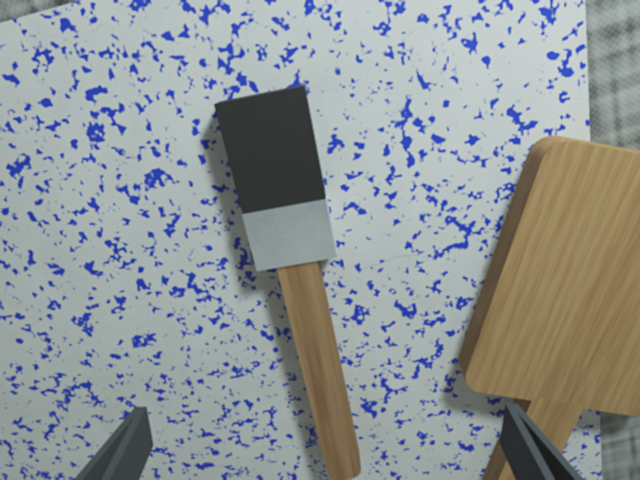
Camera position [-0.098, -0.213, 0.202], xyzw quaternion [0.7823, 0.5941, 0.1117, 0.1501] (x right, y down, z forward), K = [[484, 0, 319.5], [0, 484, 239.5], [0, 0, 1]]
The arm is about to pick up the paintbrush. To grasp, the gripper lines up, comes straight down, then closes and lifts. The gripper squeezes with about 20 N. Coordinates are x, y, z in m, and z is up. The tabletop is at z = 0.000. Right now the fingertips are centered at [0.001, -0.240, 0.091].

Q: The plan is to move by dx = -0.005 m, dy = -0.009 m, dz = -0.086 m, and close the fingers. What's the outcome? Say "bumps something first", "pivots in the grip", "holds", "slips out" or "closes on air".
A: holds

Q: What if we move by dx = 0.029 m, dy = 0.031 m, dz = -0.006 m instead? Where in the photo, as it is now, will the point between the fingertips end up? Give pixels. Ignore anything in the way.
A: [443, 461]

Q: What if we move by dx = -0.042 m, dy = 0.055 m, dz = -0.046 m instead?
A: [447, 198]

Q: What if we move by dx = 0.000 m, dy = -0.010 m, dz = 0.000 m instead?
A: [293, 431]

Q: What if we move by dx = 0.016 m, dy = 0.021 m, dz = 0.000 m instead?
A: [408, 451]
